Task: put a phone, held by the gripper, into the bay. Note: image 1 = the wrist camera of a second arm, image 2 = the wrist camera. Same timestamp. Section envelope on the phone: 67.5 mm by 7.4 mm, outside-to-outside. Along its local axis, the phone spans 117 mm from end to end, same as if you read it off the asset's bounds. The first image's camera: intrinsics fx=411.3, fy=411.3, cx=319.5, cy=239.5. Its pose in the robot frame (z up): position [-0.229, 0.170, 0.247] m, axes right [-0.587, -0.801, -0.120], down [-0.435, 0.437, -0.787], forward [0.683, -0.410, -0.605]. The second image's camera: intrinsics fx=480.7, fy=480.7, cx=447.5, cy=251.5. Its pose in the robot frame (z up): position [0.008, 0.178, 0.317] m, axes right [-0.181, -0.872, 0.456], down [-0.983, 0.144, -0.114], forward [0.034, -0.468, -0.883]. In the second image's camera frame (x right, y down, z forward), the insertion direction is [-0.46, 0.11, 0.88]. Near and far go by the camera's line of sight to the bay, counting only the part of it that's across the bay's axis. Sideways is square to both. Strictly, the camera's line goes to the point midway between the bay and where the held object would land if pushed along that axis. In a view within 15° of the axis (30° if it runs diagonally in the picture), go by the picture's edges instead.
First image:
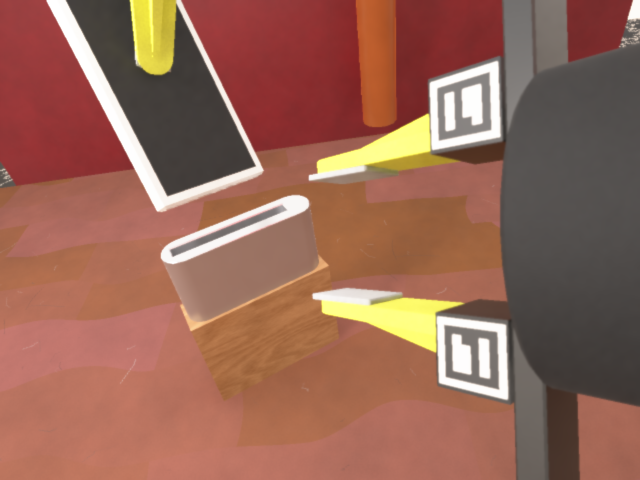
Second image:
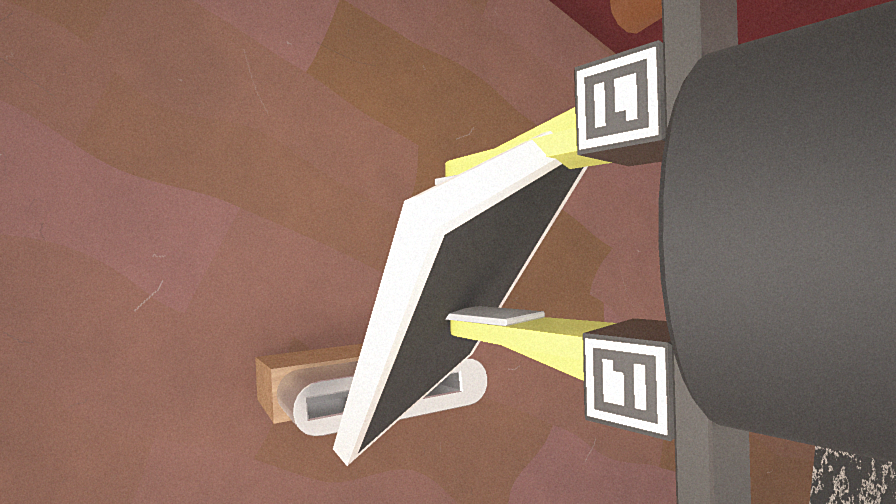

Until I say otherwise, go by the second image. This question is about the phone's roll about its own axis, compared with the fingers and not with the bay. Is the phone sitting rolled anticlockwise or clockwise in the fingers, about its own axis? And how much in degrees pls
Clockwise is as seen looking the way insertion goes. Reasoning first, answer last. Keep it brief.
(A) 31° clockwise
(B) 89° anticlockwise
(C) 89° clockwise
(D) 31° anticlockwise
Across its tip, its midline runs from [405, 393] to [414, 402]
Square in the fingers, that would run from [408, 391] to [411, 403]
So it's rolled about 31° anticlockwise
=> D

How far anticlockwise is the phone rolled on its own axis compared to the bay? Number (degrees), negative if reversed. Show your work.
Across its tip, its midline runs from [405, 393] to [414, 402]
Matched to the bay, that would run from [408, 391] to [411, 403]
So it's rolled about 29° anticlockwise
=> 29

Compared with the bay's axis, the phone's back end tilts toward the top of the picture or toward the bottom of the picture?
up

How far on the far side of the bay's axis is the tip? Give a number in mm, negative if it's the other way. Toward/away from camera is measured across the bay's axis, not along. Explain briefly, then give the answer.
The second image: tip at [409, 397], bay at [390, 394]
The first image: tip at [217, 191], bay at [230, 228]
Let g be the gap along the axis, d the offset away from the second image's camera, and s the offset downward in the second image
s ≈ -1.6 mm
In the second image it looks 7.4 mm out along the axis: 0.38 g + 0.93 d + 0.01 s = 7.4
In the first image it looks 20.9 mm out along the axis: 0.84 g - 0.18 d - 0.51 s = 20.9
Solving: g = 23.6 mm, d = -1.7 mm
=> -1.7

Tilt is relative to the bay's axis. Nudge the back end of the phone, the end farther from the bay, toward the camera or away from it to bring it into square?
Away from it

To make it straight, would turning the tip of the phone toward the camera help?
Yes

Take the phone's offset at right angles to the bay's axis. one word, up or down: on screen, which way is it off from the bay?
up

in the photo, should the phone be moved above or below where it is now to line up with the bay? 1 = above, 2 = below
2
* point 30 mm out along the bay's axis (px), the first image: [216, 181]
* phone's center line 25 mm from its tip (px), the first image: [195, 147]
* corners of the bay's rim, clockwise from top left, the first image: [169, 248], [281, 203], [287, 209], [172, 256]
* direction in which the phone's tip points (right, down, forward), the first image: [0.43, 0.90, 0.11]
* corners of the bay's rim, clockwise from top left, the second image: [307, 398], [459, 372], [461, 390], [308, 419]
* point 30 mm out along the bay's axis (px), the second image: [418, 406]
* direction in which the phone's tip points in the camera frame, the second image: [-0.27, 0.65, 0.71]
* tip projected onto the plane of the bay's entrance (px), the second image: [388, 389]
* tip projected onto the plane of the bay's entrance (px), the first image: [228, 227]

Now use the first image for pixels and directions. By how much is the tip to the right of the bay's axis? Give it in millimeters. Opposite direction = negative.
-1.0

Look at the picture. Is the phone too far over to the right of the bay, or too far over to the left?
left
